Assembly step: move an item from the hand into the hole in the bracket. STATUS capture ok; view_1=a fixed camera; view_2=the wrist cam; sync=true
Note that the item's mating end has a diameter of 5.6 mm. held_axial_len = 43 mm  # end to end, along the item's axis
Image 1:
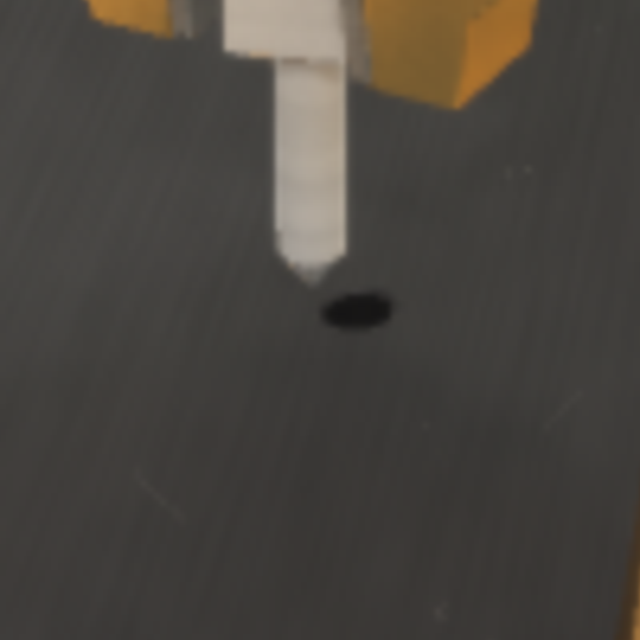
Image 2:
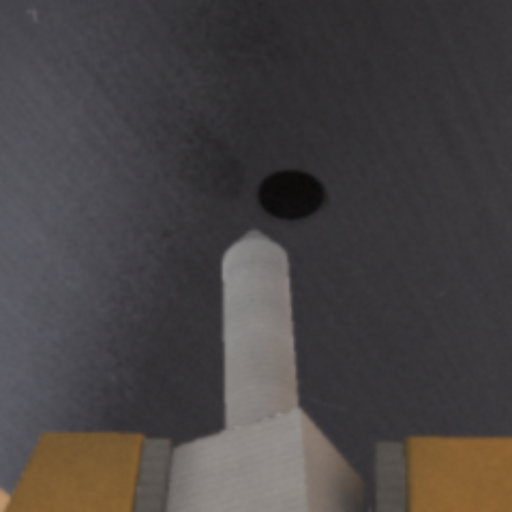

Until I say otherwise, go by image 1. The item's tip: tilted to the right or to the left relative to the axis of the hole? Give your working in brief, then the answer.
Tip at [312, 280]
20 mm back along its center line: [309, 71]
If it were straight, that would be at [290, 66]
The difference has a component of 18.4 px to the right
At about 12.68 px/mm, that's 18.4 / 12.68 = 1.5 mm
Its rear end leans asin(1.5 / 20) = 4° that way, so its tip points to the left
=> Left
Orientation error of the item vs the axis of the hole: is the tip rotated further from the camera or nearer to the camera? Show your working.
Tip at [312, 280]
20 mm back along its center line: [309, 71]
If it were straight, that would be at [290, 66]
The difference has a component of 6.4 px nearer to the camera
At about 5.85 px/mm, that's 6.4 / 5.85 = 1.1 mm
Its rear end leans asin(1.1 / 20) = 3° that way, so its tip points further from the camera
=> Further
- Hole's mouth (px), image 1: [358, 308]
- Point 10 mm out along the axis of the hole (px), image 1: [348, 204]
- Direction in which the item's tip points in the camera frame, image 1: [-0.10, 0.80, 0.60]
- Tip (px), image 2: [253, 234]
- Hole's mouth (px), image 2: [290, 199]
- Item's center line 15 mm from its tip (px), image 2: [259, 366]
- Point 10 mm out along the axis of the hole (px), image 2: [286, 281]
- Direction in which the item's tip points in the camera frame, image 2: [0.00, -0.80, 0.59]
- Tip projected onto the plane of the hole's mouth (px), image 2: [255, 213]
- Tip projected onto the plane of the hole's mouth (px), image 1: [315, 308]
